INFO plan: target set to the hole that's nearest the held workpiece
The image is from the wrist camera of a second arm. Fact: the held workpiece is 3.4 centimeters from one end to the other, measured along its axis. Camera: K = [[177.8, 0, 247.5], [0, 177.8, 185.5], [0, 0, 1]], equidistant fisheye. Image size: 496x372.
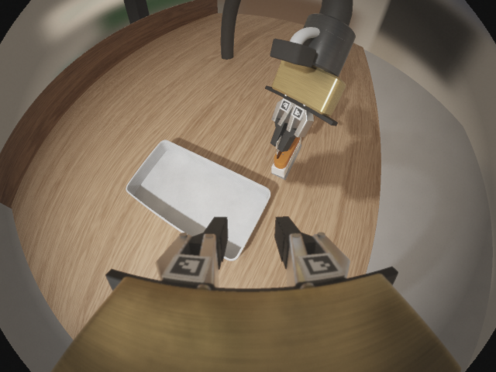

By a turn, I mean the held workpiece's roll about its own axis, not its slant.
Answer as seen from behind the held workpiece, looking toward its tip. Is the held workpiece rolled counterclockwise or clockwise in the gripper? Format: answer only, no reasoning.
counterclockwise
